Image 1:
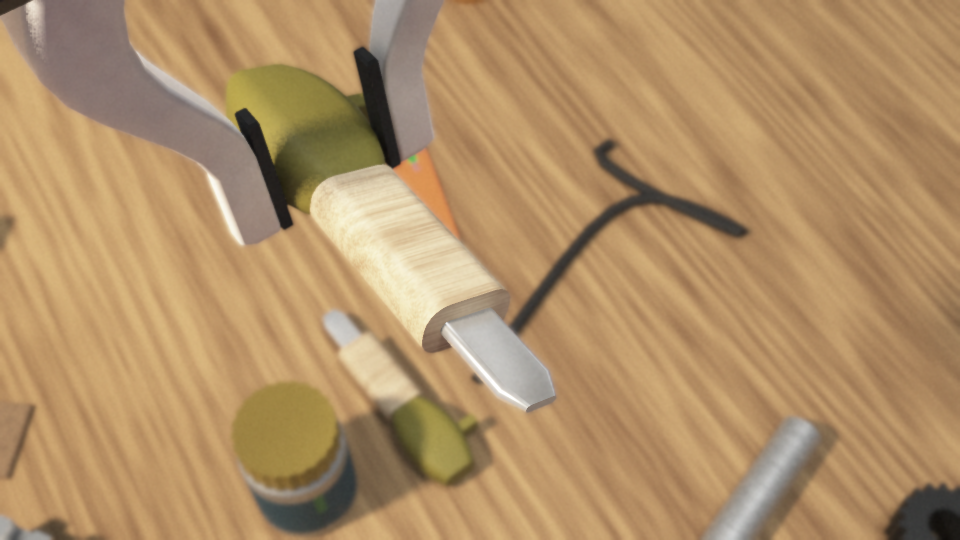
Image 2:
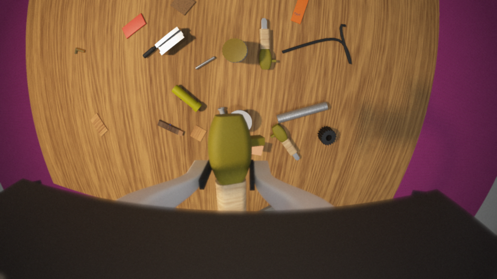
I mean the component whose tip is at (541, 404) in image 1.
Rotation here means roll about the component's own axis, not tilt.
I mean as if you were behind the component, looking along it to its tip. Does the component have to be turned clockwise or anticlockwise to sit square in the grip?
clockwise
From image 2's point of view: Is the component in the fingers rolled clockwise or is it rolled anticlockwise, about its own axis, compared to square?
anticlockwise
